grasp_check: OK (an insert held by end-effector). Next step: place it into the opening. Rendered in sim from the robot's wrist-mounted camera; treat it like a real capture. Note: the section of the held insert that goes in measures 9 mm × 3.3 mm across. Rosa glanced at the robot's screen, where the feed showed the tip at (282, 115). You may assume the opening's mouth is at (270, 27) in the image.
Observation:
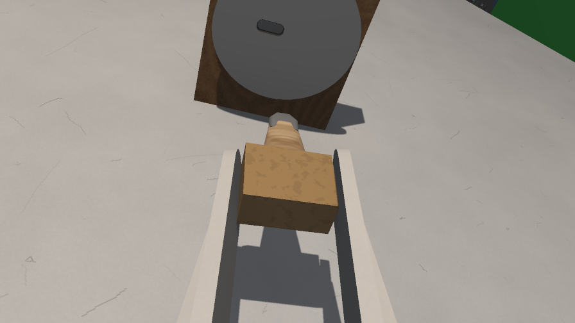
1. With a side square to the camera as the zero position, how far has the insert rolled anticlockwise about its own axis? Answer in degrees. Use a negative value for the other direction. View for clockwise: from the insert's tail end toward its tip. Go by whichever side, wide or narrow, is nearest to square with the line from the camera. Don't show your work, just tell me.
-15
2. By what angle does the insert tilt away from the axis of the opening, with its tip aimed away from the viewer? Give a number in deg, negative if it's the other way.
0
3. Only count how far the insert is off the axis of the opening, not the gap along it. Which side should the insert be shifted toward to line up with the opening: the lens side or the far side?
the lens side
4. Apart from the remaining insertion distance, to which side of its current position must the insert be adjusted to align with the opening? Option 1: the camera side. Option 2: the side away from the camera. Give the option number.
1
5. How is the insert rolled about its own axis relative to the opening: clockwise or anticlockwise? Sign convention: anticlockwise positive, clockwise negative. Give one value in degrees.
3
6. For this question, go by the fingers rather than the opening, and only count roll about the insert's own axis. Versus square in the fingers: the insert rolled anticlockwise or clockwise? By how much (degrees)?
Clockwise, 13 deg
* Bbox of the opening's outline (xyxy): [257, 20, 283, 35]
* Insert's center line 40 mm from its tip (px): (287, 209)
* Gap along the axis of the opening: 49.5 mm
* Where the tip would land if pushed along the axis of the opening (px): (283, 44)
